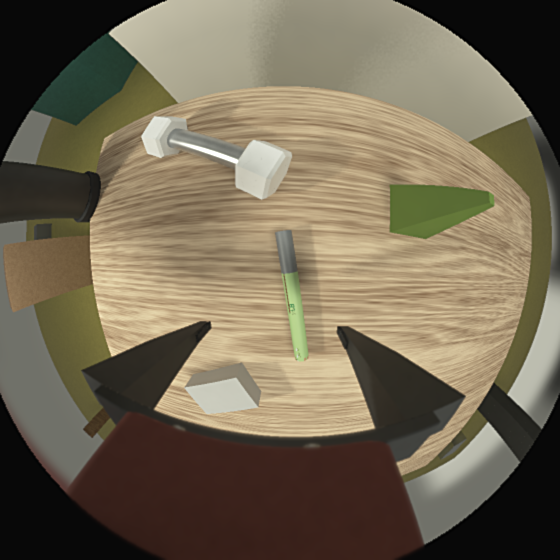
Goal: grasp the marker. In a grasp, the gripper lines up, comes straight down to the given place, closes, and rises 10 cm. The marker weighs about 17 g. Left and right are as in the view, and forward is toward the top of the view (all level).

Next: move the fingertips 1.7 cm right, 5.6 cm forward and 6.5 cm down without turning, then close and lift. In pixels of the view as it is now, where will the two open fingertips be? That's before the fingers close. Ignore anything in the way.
(248, 244) and (340, 246)

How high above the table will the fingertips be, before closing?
0.8 cm

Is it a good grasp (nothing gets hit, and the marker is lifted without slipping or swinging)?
Yes
